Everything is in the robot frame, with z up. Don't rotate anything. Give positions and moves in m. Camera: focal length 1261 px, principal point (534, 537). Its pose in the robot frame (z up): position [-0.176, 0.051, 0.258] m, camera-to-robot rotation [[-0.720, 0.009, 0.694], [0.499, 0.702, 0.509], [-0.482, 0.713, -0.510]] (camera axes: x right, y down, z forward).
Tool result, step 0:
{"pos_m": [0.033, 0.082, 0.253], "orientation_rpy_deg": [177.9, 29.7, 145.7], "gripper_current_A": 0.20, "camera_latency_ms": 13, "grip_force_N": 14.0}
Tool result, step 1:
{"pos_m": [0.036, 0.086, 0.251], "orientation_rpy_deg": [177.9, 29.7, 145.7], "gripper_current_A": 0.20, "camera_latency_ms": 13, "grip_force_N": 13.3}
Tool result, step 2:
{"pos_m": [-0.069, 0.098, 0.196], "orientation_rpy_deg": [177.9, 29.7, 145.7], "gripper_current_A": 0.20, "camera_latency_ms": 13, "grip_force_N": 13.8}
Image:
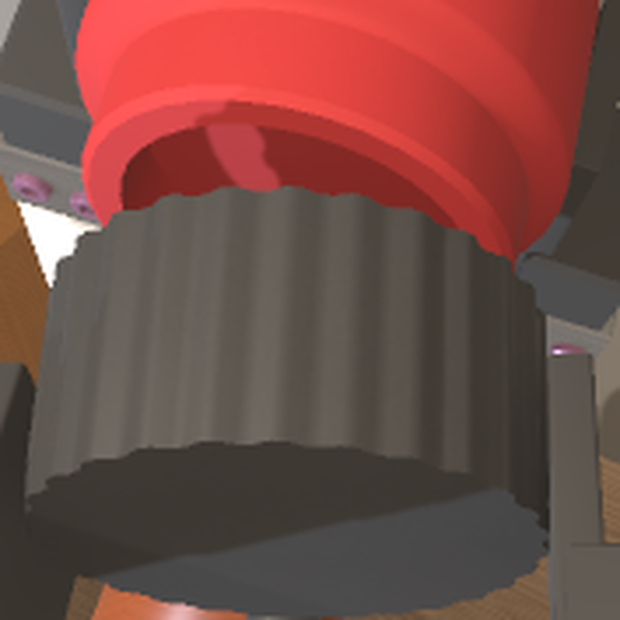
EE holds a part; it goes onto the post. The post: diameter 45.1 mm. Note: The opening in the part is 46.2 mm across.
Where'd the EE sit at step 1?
[0.036, 0.086, 0.251]
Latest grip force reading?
13.8 N
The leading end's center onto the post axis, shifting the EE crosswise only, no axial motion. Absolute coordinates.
[-0.070, 0.094, 0.197]
